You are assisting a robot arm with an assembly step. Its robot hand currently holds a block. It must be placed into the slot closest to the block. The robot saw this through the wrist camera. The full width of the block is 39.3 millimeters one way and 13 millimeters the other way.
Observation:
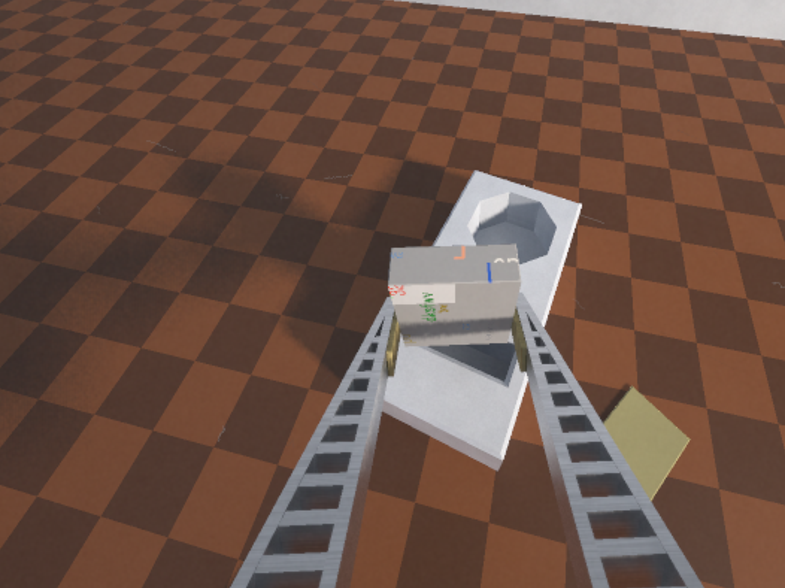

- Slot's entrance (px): (463, 340)
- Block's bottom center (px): (456, 328)
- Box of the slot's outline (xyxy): [409, 304, 517, 380]
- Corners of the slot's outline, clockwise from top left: (426, 304), (517, 343), (504, 380), (409, 336)
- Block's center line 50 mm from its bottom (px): (454, 265)
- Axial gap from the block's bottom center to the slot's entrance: 9 mm
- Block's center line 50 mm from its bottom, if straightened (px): (454, 265)
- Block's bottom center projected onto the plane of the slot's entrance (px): (456, 336)

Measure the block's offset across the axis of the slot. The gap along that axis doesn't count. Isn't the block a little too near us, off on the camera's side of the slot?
No

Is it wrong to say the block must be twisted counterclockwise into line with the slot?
Yes

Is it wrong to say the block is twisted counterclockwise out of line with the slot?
No

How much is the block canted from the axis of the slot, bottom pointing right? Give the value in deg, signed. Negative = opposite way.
0

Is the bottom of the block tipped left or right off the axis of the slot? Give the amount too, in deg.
0°
